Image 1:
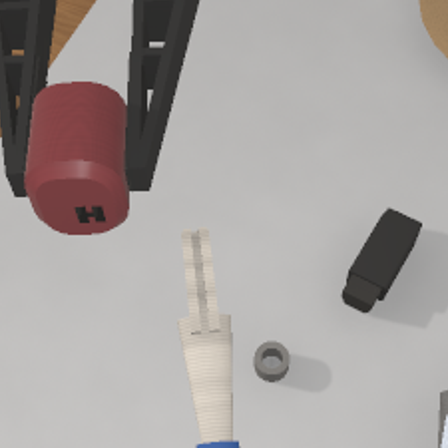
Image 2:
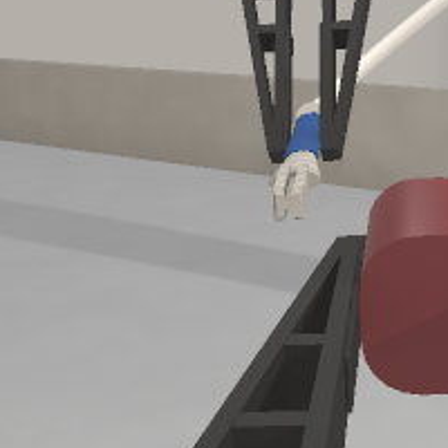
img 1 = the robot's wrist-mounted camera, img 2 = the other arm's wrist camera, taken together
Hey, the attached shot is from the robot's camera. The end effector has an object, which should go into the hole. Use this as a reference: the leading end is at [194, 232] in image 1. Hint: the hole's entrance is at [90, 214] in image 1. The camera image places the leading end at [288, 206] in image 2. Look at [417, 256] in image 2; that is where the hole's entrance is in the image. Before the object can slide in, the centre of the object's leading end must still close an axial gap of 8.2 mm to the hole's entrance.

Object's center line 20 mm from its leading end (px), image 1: [206, 343]
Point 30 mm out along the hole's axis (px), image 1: [80, 363]
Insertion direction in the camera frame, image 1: [0.00, -0.88, 0.48]
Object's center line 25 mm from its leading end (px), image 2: [298, 169]
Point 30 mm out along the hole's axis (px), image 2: [418, 177]
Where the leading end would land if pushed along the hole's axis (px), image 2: [280, 229]
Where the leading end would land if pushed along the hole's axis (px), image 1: [194, 194]
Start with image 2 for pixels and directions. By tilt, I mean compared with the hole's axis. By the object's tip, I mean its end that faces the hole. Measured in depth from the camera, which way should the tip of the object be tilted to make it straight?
Away from the camera
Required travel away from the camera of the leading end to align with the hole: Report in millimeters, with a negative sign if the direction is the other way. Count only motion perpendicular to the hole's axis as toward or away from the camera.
1
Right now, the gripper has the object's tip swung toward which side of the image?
Right
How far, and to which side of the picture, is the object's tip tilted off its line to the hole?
3° to the right
